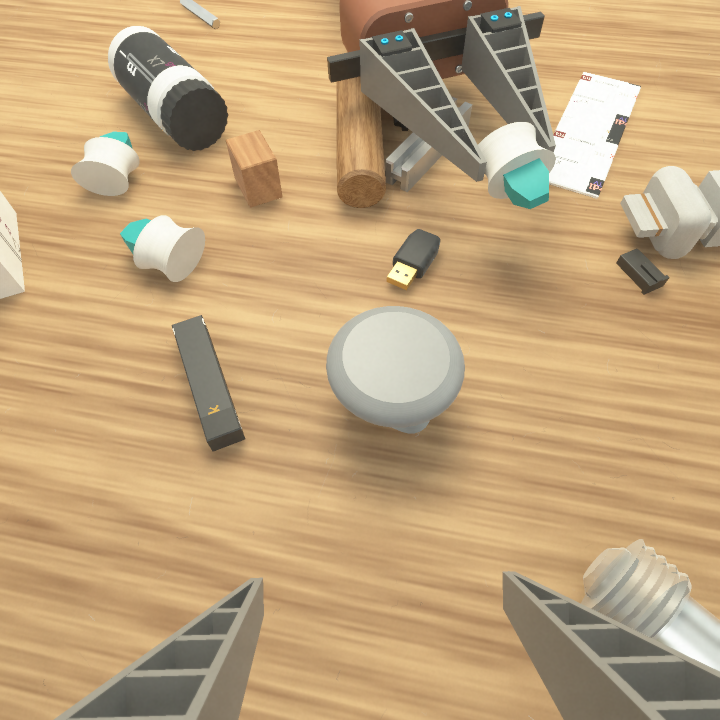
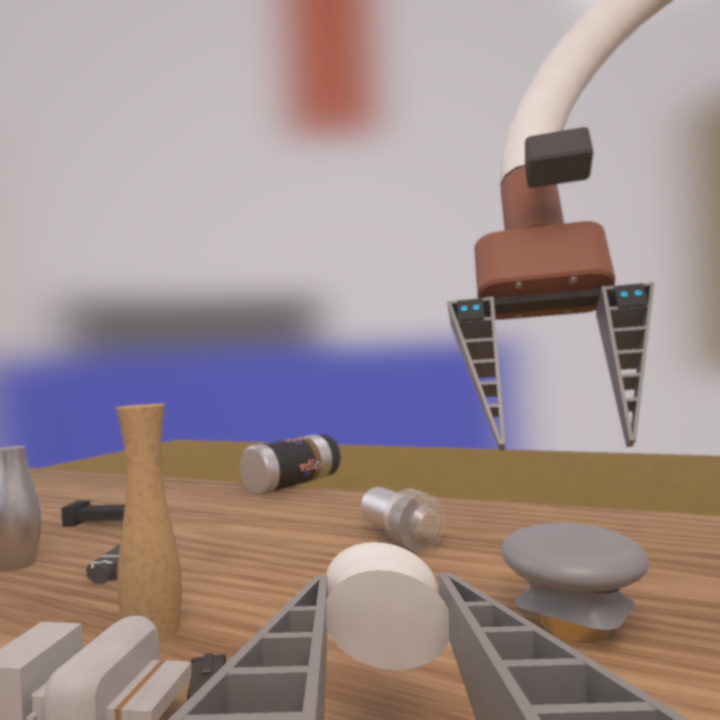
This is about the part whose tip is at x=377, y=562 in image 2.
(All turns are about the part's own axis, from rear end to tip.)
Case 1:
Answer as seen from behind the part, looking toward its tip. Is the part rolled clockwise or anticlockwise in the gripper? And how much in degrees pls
16° clockwise
